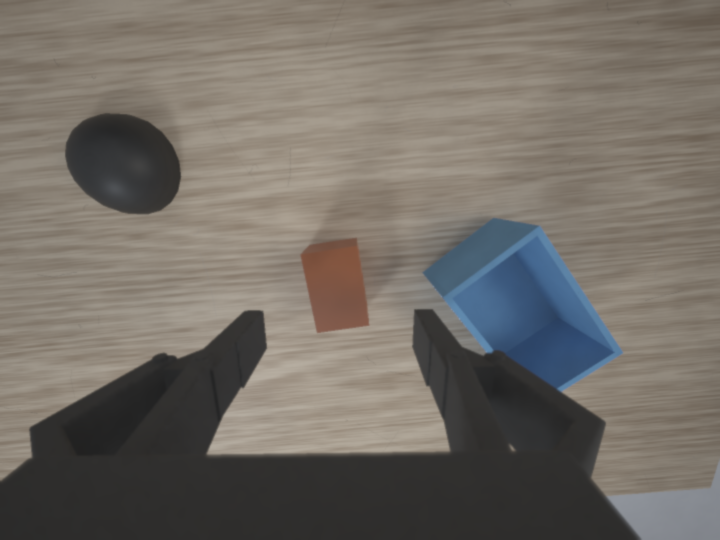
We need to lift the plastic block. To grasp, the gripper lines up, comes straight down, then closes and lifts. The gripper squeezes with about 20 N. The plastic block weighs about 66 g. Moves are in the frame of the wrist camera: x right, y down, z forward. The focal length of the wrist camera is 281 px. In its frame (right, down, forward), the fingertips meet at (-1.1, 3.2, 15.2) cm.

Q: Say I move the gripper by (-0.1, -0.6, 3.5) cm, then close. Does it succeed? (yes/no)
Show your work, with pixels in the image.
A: Open fingertips: (282, 309) and (402, 308)
Their height above the table: 3.8 cm
Way in: clear.
Between the pads: nothing. They close 0.2 cm short of it.
Answer: no

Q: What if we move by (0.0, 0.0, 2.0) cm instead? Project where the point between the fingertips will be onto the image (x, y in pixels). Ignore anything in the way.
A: (341, 322)

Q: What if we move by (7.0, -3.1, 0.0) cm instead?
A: (468, 271)

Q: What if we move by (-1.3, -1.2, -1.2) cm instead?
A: (312, 309)

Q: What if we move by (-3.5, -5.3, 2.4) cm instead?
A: (286, 236)

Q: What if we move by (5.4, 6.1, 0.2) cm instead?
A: (437, 439)

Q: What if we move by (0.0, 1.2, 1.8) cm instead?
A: (341, 342)

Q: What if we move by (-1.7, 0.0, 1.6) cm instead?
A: (313, 323)

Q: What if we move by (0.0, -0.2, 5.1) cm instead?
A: (344, 311)
